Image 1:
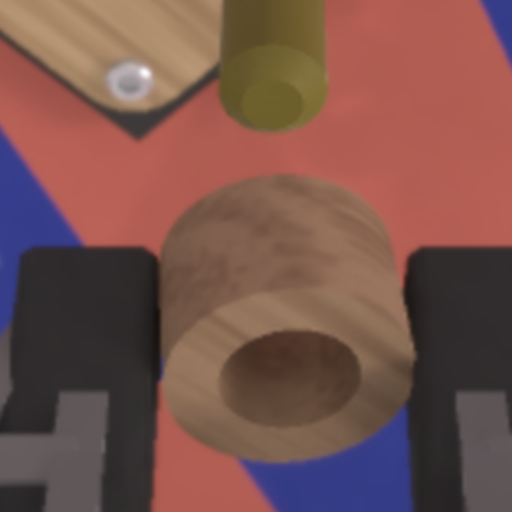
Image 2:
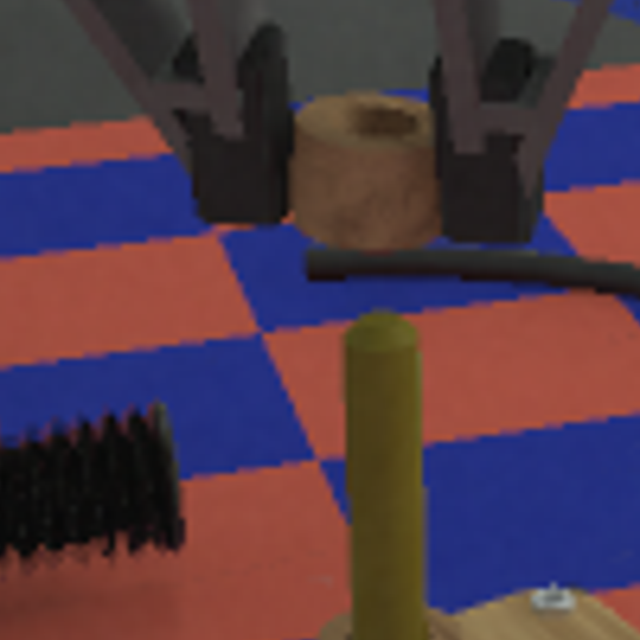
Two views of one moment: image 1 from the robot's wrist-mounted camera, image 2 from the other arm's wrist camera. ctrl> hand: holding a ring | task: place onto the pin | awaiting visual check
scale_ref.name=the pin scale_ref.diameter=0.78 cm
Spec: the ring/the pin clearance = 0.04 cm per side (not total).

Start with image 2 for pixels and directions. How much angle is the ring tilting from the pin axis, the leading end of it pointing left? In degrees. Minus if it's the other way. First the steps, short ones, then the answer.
Leading end at (369, 221)
10 mm back along its center line: (375, 125)
If it were straight, that would be at (366, 124)
The difference has a component of 8.8 px right
At about 10.52 px/mm, that's 8.8 / 10.52 = 0.8 mm
Its back end leans asin(0.8 / 10) = 5° that way, so its leading end points left
Answer: 5
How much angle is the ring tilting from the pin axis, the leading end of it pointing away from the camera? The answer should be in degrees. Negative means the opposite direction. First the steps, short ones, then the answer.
Leading end at (369, 221)
10 mm back along its center line: (375, 125)
If it were straight, that would be at (366, 124)
The difference has a component of 0.9 px closer to the camera
At about 3.48 px/mm, that's 0.9 / 3.48 = 0.3 mm
Its back end leans asin(0.3 / 10) = 2° that way, so its leading end points farther from the camera
Answer: 2
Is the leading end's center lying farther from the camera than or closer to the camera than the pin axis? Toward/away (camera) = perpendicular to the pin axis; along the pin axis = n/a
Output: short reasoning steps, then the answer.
Image 2: leading end at (369, 221), pin at (380, 319)
Image 1: leading end at (275, 261), pin at (272, 104)
Let g be the gap along the axis, d the offset away from image 2's camera, and s the offset to the right in image 2
s ≈ -0.8 mm
In image 2 it looks 9.5 mm out along the axis: 0.92 g + 0.4 d = 9.5
In image 1 it looks 10.2 mm out along the axis: 0.6 g - 0.76 d - 0.24 s = 10.2
Solving: g = 11.9 mm, d = -3.7 mm
Answer: closer
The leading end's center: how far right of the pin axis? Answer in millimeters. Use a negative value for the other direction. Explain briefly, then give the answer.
Leading end at (369, 221), pin at (380, 319)
Gap along the axis ≈ 12.0 mm
Pushed straight on, it lands at (372, 334)
Its miss has a component of 8.6 px left
Scale that way ≈ 10.17 px/mm
Offset = 8.6 / 10.17 = 0.8 mm
Answer: -0.8
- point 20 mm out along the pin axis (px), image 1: (270, 308)
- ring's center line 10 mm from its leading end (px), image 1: (289, 374)
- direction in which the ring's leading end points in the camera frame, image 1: [-0.09, -0.64, 0.77]
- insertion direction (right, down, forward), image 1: [0.00, -0.64, 0.77]
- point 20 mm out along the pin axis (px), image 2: (375, 131)
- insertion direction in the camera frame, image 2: [-0.02, 0.94, 0.34]
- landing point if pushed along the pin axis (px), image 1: (276, 146)
